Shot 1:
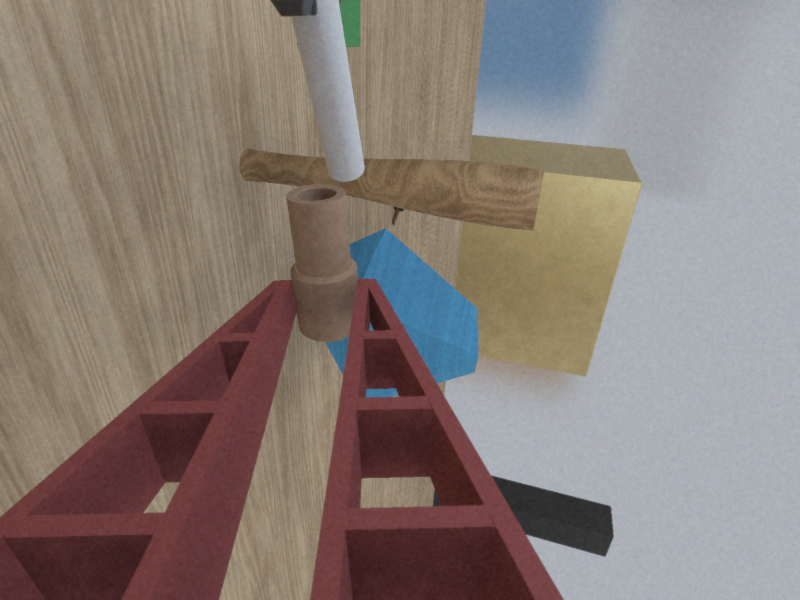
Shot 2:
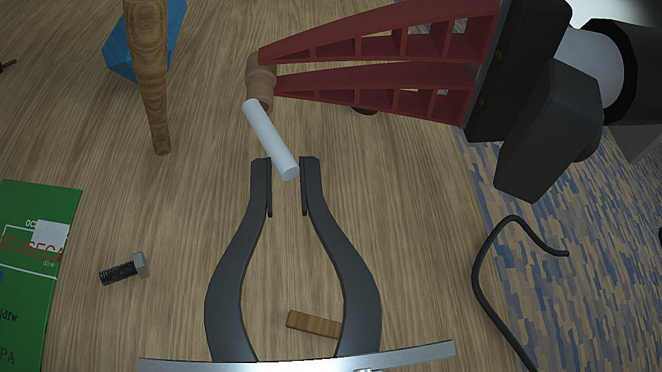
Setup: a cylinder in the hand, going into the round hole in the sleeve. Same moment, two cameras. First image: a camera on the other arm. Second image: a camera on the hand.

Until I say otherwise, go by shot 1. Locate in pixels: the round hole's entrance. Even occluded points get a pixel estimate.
(316, 193)
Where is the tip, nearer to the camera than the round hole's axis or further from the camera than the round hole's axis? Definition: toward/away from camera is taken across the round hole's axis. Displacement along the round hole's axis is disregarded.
further
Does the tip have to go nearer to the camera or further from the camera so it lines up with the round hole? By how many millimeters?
1.8 mm nearer
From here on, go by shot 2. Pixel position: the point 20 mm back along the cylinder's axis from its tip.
(268, 135)
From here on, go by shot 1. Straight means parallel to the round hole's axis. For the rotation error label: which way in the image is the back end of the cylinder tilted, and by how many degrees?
Left, 6°
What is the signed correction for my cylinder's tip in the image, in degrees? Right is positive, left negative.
-6°
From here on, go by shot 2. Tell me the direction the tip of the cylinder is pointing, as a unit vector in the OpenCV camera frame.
[-0.49, -0.77, 0.41]
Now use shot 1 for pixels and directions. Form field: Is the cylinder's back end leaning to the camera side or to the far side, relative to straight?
The back end leans 24° to the camera side.
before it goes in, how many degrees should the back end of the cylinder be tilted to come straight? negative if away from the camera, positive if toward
-24°
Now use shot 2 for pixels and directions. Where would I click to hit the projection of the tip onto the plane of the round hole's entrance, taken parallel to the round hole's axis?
(250, 98)
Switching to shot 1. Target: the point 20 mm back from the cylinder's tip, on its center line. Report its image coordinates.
(330, 88)
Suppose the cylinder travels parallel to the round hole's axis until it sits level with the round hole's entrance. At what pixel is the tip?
(347, 189)
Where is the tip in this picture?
(346, 169)
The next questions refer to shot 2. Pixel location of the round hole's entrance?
(259, 107)
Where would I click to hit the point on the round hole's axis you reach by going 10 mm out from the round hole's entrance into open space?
(258, 123)
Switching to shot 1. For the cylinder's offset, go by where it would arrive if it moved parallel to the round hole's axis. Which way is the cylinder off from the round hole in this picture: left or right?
right
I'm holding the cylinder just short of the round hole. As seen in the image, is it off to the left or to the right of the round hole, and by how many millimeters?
To the right, 7.3 mm
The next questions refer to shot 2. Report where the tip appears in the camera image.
(250, 105)
